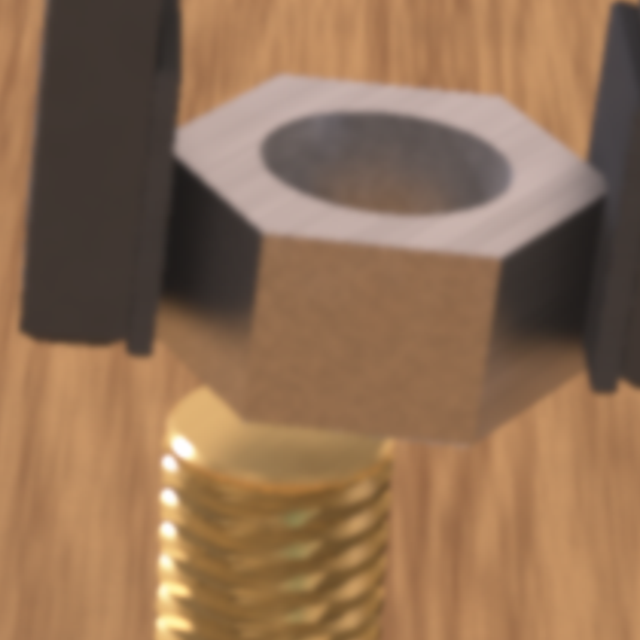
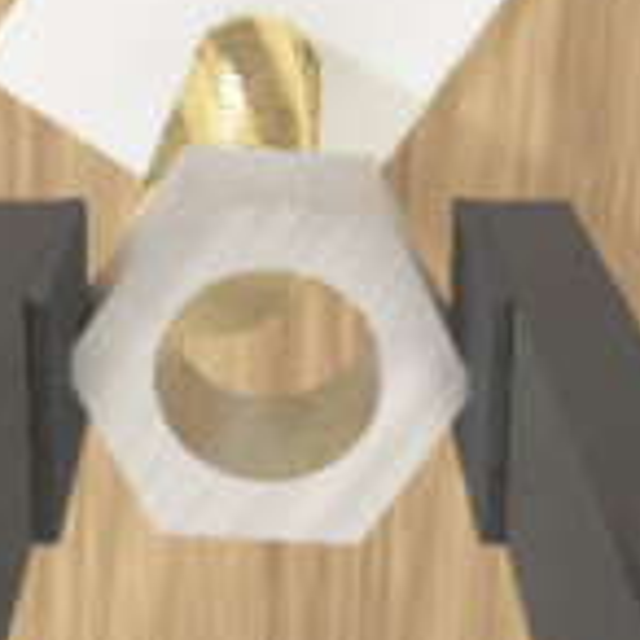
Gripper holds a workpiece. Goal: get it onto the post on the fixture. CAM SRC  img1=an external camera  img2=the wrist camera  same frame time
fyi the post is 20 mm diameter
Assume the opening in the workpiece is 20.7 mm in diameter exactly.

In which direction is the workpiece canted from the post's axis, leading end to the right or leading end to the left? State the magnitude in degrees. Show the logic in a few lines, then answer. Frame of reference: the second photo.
Leading end at (269, 302)
10 mm back along its center line: (269, 344)
If it were straight, that would be at (263, 346)
The difference has a component of 5.3 px to the right
At about 10.67 px/mm, that's 5.3 / 10.67 = 0.5 mm
Its rear end leans asin(0.5 / 10) = 3° that way, so its leading end points to the left
=> 3° left

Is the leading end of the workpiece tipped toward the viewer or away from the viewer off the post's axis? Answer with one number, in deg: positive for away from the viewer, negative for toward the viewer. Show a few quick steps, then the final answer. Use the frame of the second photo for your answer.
Leading end at (269, 302)
10 mm back along its center line: (269, 344)
If it were straight, that would be at (263, 346)
The difference has a component of 2.9 px toward the viewer
At about 9.81 px/mm, that's 2.9 / 9.81 = 0.3 mm
Its rear end leans asin(0.3 / 10) = 2° that way, so its leading end points away from the viewer
=> 2

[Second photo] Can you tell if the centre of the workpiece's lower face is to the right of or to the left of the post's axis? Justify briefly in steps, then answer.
Leading end at (269, 302), post at (214, 256)
Gap along the axis ≈ 8.2 mm
Pushed straight on, it lands at (273, 270)
Its miss has a component of 60.6 px to the right
Scale that way ≈ 9.52 px/mm
Offset = 60.6 / 9.52 = 6.4 mm
=> Right
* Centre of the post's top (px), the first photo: (280, 424)
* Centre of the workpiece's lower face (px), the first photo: (361, 349)
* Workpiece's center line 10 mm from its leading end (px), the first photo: (375, 240)
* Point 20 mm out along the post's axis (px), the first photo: (294, 210)
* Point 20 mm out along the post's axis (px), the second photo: (195, 338)
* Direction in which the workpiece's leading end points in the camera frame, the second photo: [0.00, -0.22, 0.98]
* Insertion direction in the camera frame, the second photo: [0.05, -0.24, 0.97]
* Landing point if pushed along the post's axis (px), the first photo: (355, 435)

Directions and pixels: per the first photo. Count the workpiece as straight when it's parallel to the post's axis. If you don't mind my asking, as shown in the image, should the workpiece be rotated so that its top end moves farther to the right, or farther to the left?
Its top end should move 3° farther to the left.

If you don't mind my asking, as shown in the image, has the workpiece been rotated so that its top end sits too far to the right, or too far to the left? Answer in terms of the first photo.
Its top end sits 3° too far to the right.

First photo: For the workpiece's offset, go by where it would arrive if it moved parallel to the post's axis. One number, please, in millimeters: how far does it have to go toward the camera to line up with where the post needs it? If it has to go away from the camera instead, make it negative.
-1.1 mm
